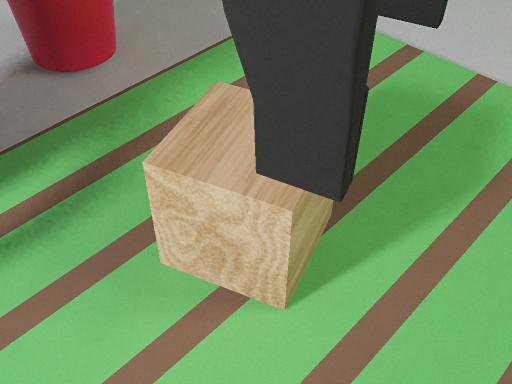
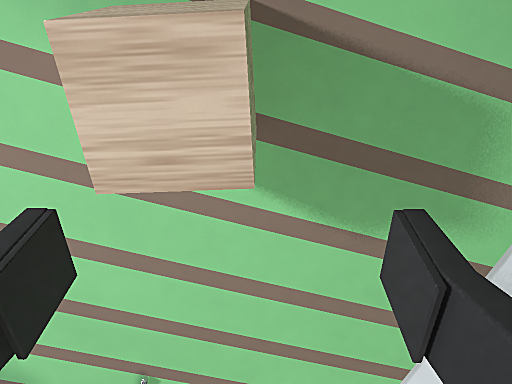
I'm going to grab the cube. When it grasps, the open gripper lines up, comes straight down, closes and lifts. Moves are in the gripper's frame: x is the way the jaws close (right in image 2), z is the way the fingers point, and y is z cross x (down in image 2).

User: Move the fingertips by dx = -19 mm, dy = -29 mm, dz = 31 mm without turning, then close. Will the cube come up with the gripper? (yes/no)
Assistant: yes

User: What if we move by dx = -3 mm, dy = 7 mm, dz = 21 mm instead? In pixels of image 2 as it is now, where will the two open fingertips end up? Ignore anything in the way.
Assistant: (93, 221) and (356, 222)

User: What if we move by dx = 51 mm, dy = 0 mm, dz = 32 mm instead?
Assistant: (250, 187) and (504, 188)
